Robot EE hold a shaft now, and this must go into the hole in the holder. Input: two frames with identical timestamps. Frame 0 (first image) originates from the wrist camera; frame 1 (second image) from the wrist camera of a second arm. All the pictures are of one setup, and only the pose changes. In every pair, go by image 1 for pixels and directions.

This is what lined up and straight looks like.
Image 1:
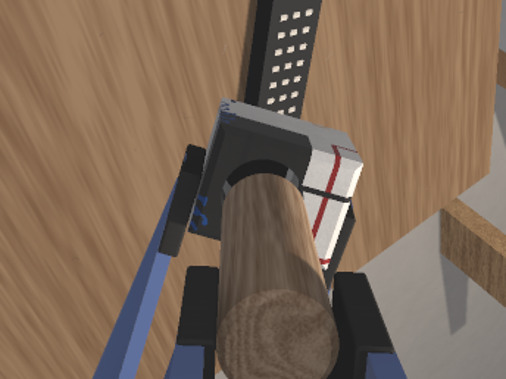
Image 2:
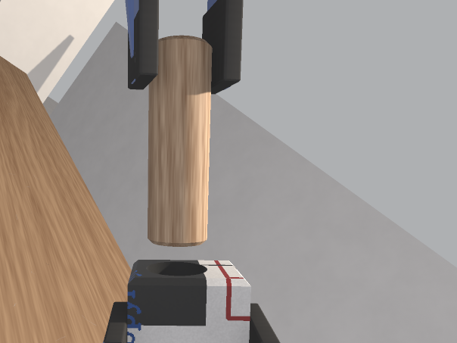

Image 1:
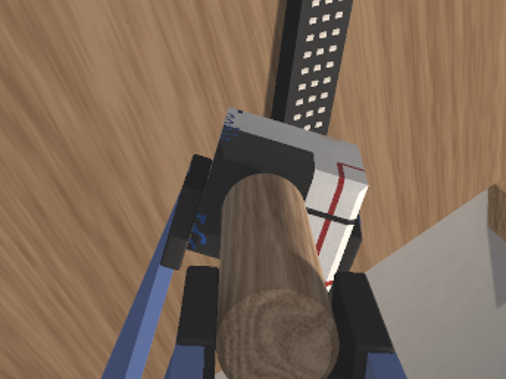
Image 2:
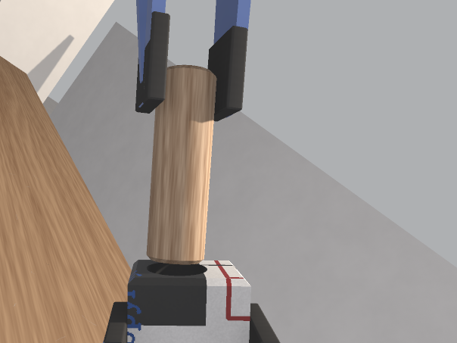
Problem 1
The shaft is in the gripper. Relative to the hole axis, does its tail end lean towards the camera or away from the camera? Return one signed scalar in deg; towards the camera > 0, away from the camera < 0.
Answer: 3

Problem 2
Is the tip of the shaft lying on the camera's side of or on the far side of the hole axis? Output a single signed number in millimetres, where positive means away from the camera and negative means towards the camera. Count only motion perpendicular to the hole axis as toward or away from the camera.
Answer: -3.2
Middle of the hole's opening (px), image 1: (262, 219)
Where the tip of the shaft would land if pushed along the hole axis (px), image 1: (263, 207)

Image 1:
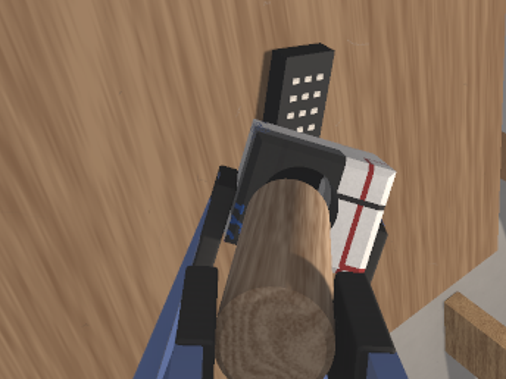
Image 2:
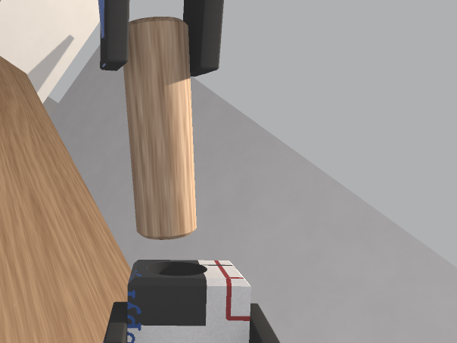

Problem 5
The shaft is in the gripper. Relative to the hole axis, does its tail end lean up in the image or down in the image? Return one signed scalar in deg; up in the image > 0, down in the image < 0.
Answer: -6

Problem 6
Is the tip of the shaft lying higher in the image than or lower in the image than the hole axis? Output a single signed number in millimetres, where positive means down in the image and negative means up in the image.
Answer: -0.2
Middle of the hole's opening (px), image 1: (298, 206)
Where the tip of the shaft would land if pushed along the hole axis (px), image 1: (284, 205)

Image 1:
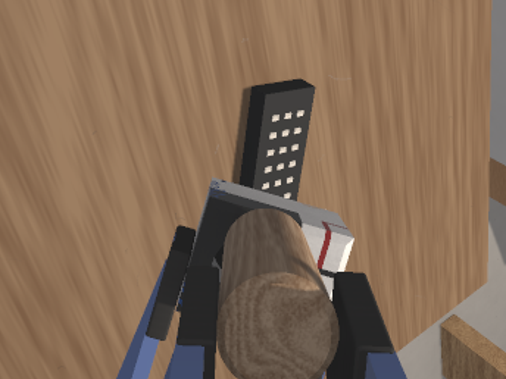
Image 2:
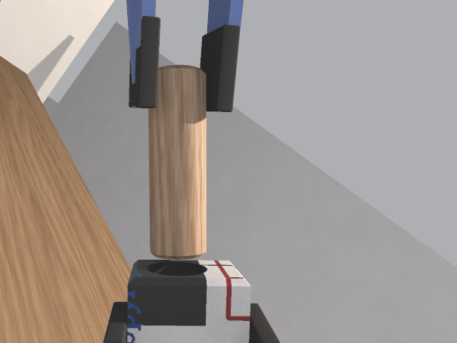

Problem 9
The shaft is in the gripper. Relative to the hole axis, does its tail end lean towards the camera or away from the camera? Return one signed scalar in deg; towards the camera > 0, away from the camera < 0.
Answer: 2

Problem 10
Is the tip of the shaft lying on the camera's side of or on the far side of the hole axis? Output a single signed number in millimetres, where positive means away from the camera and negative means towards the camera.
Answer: -7.5
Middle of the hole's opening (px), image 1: (252, 274)
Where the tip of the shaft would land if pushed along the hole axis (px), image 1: (264, 245)

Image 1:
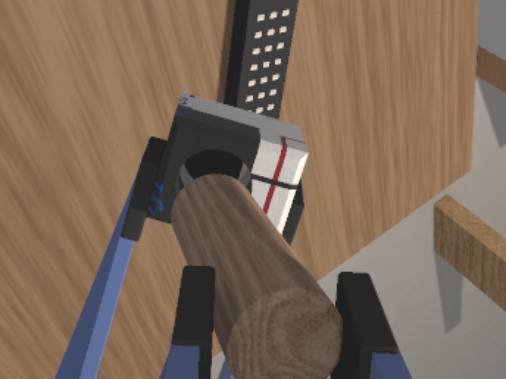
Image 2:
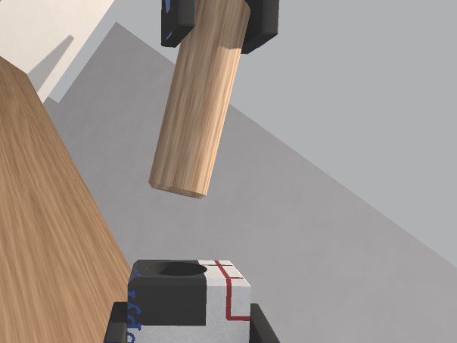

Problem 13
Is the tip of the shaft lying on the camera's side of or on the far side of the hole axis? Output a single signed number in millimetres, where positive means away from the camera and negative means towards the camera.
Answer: -2.1
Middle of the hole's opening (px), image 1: (214, 185)
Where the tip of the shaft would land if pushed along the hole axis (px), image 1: (214, 179)
